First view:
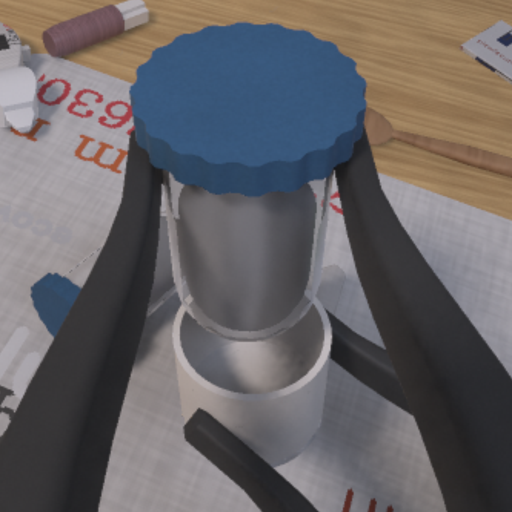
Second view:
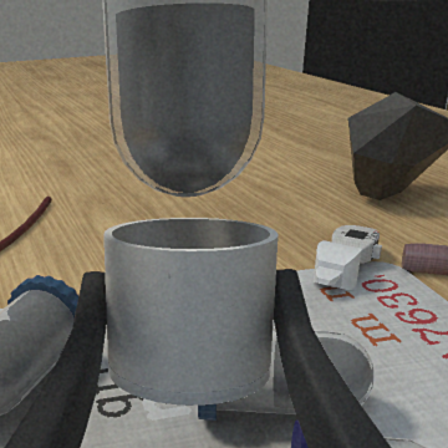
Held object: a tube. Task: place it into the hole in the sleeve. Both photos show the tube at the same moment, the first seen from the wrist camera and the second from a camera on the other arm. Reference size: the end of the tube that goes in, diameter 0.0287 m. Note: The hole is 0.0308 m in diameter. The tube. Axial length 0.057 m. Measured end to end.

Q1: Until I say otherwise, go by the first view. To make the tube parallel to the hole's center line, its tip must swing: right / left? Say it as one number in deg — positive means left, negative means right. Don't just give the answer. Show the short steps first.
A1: Tip at x=246, y=309
50 mm back along its center line: x=247, y=123
If it were straight, that would be at x=244, y=116
The difference has a component of 3.1 px right
At about 6.28 px/mm, that's 3.1 / 6.28 = 0.5 mm
Its rear end leans asin(0.5 / 50) = 1° that way, so its tip points left
Answer: -1
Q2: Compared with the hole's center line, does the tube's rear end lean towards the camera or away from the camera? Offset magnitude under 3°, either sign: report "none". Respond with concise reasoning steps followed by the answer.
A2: Tip at x=246, y=309
50 mm back along its center line: x=247, y=123
If it were straight, that would be at x=244, y=116
The difference has a component of 7.0 px towards the camera
At about 3.81 px/mm, that's 7.0 / 3.81 = 1.8 mm
Its rear end leans asin(1.8 / 50) = 2° that way, so its tip points away from the camera
Answer: none
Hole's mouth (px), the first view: x=251, y=330
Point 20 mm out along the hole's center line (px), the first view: x=251, y=268
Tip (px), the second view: x=187, y=194
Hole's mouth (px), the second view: x=190, y=232
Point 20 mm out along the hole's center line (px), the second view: x=191, y=125
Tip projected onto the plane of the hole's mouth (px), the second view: x=187, y=231
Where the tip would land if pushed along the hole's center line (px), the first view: x=246, y=330
